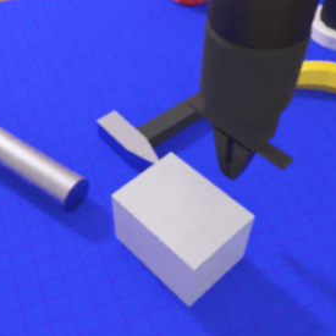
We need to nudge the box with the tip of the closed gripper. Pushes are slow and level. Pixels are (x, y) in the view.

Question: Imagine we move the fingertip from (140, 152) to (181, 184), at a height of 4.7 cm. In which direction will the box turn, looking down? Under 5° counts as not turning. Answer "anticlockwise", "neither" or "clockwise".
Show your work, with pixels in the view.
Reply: In the view, it goes mostly right.
The center of mass is at (179, 227). Projected to the push's height, it's at (180, 218).
The push's line passes above the center of mass.
Pushing right, above the center of mass, turns it clockwise.
Answer: clockwise
